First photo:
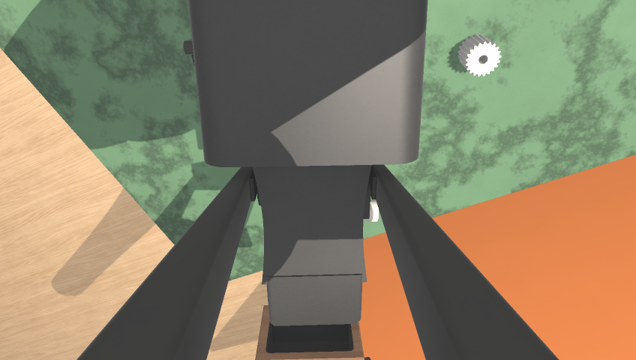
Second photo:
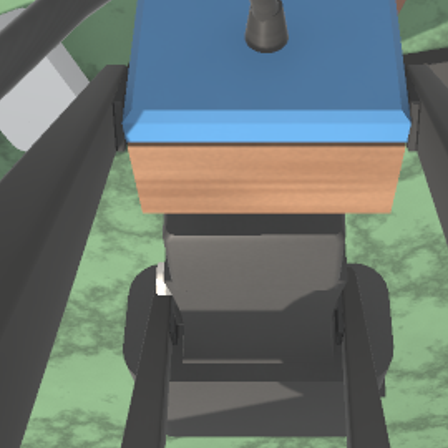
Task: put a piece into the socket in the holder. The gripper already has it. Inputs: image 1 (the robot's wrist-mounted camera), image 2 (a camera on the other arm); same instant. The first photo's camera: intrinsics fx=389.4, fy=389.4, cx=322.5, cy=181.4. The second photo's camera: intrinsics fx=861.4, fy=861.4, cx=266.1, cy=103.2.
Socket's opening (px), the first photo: (309, 329)
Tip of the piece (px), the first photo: (315, 304)
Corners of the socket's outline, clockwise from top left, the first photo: (270, 310), (348, 308), (354, 351), (265, 353)
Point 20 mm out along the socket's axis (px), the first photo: (308, 284)
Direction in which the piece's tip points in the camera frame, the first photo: [0.01, 0.92, 0.40]
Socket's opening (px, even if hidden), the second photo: (266, 139)
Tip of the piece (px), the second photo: (254, 183)
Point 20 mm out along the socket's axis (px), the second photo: (266, 204)
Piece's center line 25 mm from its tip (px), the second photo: (256, 252)
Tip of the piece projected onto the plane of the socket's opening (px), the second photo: (253, 142)
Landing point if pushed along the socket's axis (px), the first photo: (315, 330)

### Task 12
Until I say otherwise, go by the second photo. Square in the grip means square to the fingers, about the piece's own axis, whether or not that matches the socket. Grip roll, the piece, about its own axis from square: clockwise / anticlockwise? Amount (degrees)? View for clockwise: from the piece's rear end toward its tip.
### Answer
0°

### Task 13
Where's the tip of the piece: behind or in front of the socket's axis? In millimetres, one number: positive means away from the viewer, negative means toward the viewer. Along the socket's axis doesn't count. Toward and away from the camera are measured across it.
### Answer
-0.6

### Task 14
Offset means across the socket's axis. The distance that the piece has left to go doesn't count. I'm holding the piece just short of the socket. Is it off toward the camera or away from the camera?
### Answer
It's off toward the camera.

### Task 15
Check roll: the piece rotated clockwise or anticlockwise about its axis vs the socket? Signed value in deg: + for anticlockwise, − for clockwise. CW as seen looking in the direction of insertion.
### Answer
0

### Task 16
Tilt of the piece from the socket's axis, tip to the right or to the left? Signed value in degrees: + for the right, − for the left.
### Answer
0
